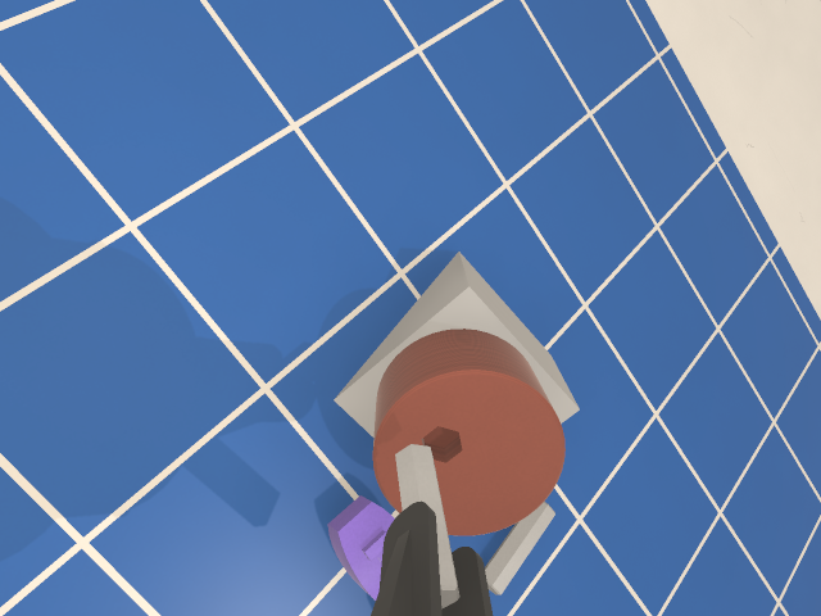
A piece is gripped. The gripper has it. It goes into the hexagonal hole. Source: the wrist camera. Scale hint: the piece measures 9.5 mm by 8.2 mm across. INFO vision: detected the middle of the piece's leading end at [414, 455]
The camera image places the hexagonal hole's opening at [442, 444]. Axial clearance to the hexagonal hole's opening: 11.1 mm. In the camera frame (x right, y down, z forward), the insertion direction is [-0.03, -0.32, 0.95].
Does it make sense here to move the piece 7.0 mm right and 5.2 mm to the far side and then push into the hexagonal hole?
Not yet. Swing the piece's tail end 4° left and 18° to the near side, pivoting on its tip. Then make that move, and guide it straight in.
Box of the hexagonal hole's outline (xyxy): [422, 426, 462, 462]
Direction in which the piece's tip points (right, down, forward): [-0.13, -0.59, 0.79]
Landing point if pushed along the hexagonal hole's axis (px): [412, 429]
